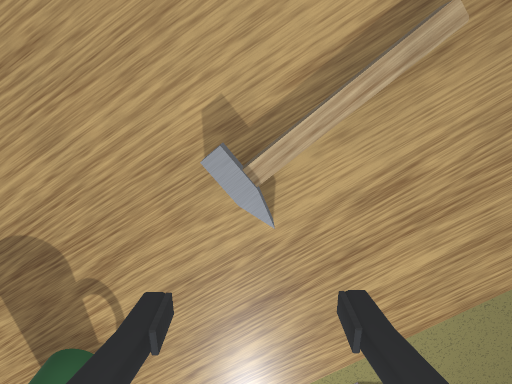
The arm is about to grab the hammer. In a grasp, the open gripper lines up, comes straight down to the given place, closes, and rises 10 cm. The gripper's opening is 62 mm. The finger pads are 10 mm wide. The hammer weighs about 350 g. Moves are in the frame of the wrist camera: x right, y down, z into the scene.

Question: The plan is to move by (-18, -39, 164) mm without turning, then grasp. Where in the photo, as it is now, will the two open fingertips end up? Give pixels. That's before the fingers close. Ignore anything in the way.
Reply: (203, 195) and (269, 194)

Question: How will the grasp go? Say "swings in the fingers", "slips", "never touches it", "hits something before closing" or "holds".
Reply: holds
